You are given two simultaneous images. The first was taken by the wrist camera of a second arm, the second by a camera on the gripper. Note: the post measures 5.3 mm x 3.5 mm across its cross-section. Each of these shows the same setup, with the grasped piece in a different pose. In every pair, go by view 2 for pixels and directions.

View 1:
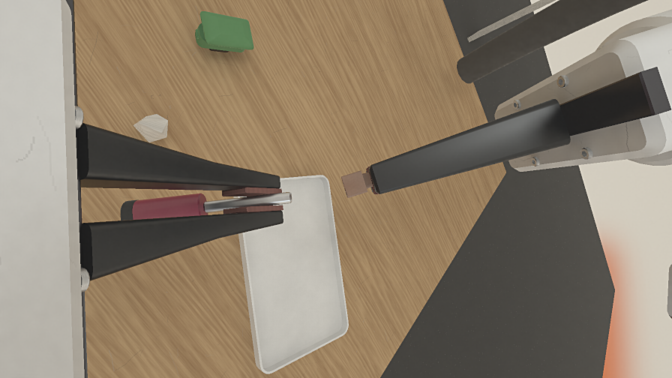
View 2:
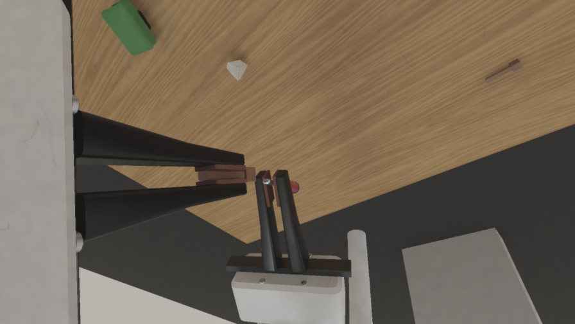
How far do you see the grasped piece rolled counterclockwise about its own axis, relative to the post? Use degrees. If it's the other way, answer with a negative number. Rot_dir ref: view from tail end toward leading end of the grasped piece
0
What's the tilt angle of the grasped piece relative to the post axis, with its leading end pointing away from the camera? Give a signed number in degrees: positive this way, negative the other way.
-9
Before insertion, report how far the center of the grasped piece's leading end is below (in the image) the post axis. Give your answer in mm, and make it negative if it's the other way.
-1.2
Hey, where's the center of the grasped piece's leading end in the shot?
[248, 175]
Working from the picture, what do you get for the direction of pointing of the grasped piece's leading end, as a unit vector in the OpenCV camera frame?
[0.44, 0.03, 0.90]
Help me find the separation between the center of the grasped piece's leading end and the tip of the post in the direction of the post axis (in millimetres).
24.9 mm

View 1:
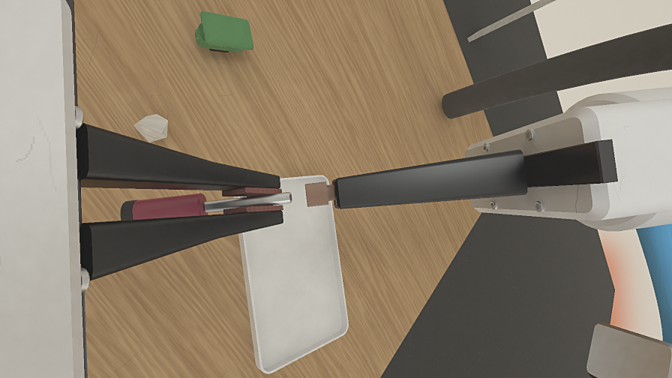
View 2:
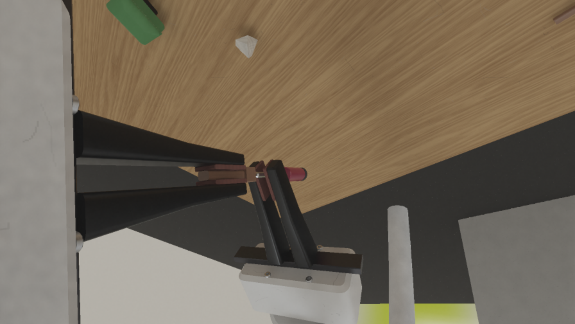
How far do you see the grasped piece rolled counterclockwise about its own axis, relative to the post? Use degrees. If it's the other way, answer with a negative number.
0
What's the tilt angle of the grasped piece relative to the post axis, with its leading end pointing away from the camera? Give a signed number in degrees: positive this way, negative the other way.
0
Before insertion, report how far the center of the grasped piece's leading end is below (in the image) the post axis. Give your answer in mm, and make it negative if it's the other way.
0.0
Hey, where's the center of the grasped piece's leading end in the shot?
[248, 175]
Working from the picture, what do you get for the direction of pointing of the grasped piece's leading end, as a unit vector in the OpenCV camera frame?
[0.44, 0.03, 0.90]
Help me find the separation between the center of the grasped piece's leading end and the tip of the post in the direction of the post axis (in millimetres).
6.7 mm

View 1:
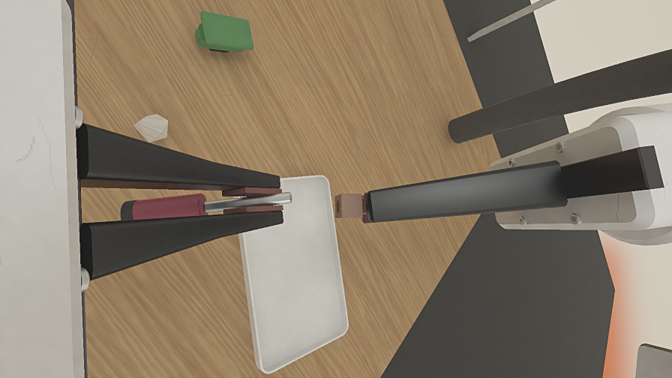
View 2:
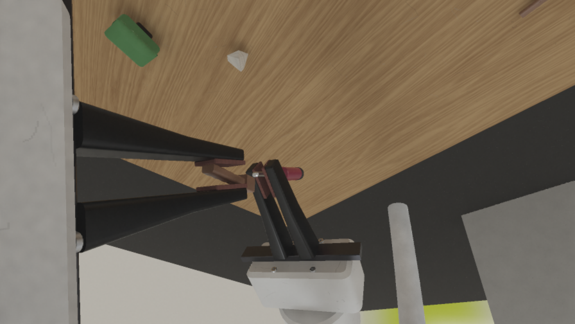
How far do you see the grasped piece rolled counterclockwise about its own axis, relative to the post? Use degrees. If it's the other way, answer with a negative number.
-5
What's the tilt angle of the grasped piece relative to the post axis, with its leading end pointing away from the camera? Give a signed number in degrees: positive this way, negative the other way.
+5
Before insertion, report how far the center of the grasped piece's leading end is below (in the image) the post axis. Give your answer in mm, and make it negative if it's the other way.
+7.2
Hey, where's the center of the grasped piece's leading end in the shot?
[247, 185]
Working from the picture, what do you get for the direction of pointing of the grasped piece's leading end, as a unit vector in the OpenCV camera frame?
[0.37, 0.30, 0.88]
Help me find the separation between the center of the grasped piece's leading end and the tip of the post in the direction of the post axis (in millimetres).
20.1 mm
